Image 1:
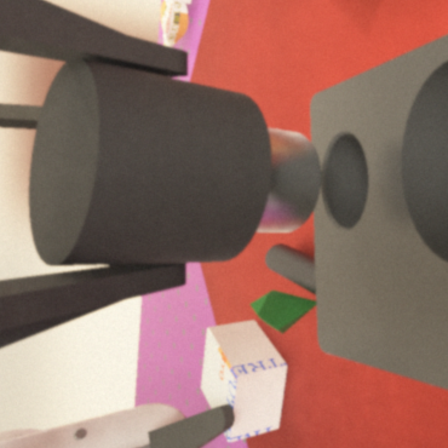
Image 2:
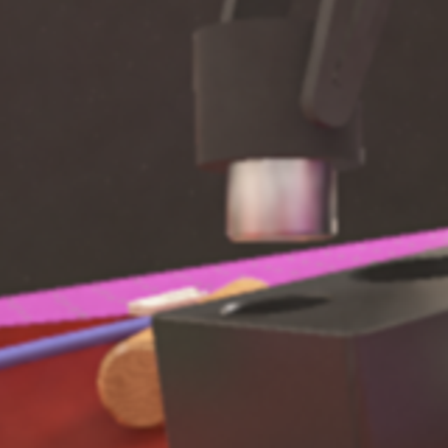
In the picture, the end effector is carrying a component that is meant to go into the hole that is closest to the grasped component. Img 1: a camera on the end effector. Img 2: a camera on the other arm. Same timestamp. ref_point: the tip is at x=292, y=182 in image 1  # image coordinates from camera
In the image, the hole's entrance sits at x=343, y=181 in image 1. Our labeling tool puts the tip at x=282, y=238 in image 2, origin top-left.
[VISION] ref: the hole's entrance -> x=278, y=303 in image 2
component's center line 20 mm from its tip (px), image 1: x=200, y=173
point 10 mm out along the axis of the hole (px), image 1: x=303, y=181
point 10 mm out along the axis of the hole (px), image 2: x=272, y=257
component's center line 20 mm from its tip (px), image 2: x=279, y=143
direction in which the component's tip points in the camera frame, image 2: [0.03, 1.00, -0.02]
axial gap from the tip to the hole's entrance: 13.6 mm
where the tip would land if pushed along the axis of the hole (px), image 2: x=290, y=301
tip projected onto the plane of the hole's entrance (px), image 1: x=348, y=182
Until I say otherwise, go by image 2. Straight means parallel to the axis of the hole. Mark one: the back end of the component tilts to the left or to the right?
right
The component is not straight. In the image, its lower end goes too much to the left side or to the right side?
left
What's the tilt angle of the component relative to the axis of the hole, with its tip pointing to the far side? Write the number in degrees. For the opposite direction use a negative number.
-9
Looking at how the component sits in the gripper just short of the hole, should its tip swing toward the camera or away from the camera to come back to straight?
Its tip should swing 9° away from the camera.
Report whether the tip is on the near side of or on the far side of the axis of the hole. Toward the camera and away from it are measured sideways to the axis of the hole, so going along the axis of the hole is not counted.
far side
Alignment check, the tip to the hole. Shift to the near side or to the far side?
near side
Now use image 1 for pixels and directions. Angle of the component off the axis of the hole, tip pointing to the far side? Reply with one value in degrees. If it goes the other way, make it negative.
10
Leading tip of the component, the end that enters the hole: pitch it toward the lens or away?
Toward the lens
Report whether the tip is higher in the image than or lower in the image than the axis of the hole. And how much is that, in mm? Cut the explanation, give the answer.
0.3 mm lower
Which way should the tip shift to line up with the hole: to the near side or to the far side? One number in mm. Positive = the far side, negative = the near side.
2.7
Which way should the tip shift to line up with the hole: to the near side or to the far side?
far side
